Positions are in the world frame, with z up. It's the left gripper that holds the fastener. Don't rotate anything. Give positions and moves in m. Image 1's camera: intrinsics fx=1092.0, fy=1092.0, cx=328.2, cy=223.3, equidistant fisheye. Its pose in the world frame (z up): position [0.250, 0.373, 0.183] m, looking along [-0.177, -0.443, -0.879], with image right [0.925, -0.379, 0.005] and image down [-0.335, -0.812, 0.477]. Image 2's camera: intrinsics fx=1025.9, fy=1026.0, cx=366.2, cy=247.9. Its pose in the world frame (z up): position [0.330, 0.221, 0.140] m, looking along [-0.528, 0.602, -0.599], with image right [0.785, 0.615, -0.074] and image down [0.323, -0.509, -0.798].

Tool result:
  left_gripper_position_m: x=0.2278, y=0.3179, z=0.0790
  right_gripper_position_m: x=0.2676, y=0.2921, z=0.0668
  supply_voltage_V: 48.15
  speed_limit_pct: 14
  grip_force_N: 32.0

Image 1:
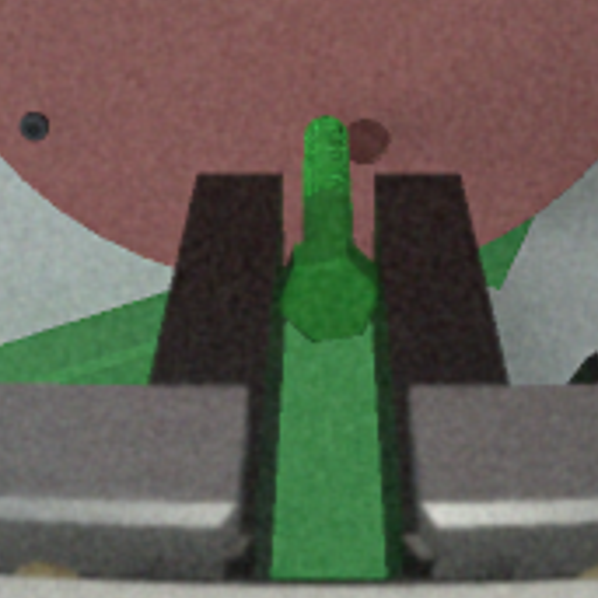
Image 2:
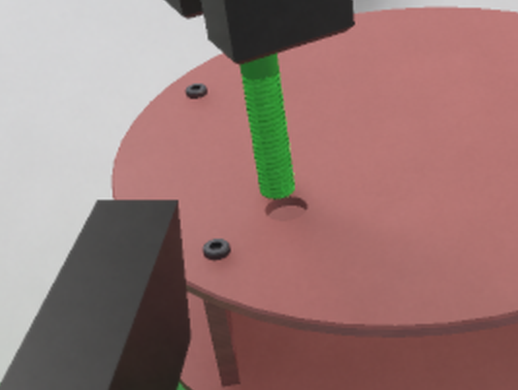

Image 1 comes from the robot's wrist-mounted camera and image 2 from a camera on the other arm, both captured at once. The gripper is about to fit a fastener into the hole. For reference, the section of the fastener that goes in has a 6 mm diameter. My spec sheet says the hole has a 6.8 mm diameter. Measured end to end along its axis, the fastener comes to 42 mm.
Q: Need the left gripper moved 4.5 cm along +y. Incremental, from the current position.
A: x=0.0000, y=0.0450, z=0.0000
